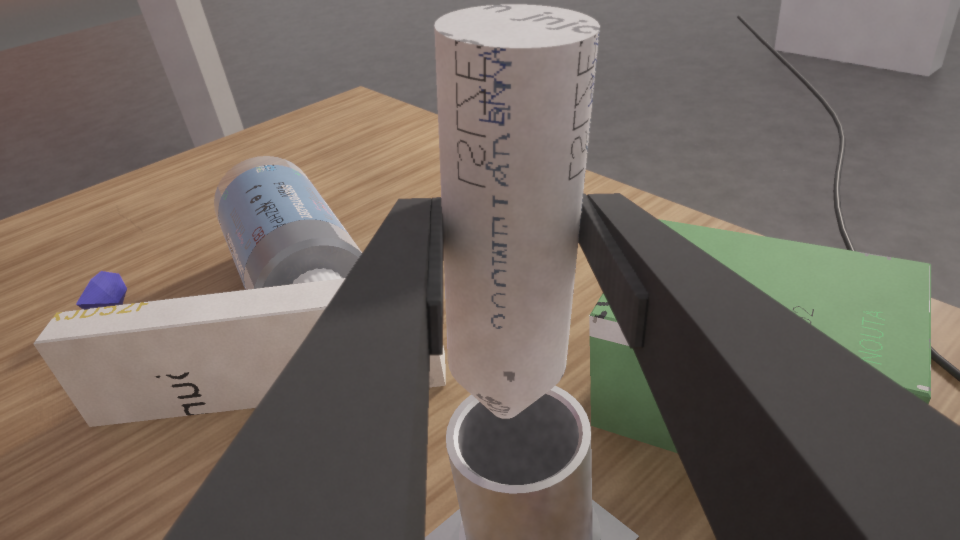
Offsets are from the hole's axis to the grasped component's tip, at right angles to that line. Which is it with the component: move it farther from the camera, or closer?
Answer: Move it closer to the camera, 1.3 mm.

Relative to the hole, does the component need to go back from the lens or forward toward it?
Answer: Forward toward the lens, 1.3 mm.

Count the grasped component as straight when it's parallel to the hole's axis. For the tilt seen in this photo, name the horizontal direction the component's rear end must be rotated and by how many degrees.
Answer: Left, 6.2°

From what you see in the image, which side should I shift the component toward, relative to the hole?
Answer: The right

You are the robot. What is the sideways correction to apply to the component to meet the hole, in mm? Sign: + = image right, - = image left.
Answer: +2.0 mm
